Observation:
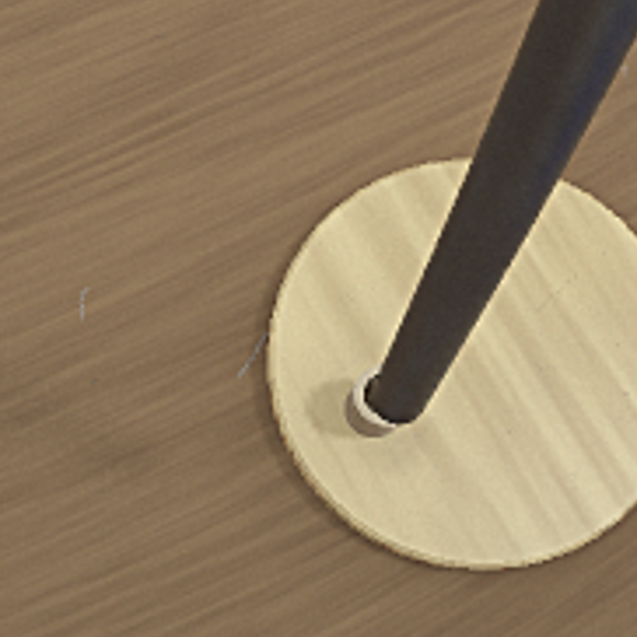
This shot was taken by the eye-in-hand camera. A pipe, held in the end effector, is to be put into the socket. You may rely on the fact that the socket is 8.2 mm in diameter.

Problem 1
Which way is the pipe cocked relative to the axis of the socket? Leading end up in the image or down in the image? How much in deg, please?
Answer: Down, 8.6°

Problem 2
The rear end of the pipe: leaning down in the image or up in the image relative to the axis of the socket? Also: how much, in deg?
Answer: Up, 8.6°

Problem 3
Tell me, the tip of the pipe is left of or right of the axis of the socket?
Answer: Left

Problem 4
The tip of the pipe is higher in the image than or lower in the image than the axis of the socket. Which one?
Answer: Lower

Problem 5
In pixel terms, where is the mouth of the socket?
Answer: x=385, y=394

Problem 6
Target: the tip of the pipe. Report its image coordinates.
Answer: x=398, y=398

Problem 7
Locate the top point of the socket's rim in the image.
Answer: x=385, y=373

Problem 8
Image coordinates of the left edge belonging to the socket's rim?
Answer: x=363, y=393

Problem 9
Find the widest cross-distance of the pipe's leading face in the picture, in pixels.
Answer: 57 px

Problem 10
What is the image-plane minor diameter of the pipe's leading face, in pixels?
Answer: 51 px

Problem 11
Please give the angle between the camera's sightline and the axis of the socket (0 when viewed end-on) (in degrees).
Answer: 13.4°

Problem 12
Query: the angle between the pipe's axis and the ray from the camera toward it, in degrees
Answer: 21.5°

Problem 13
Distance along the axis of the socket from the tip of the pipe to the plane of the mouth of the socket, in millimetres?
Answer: Unclear from nearly end-on: roughly 43 to 65 mm. A side view would settle it.

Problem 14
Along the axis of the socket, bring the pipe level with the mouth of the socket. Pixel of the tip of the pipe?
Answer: x=348, y=455

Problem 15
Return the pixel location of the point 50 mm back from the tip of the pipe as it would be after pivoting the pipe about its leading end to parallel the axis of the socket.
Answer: x=484, y=295
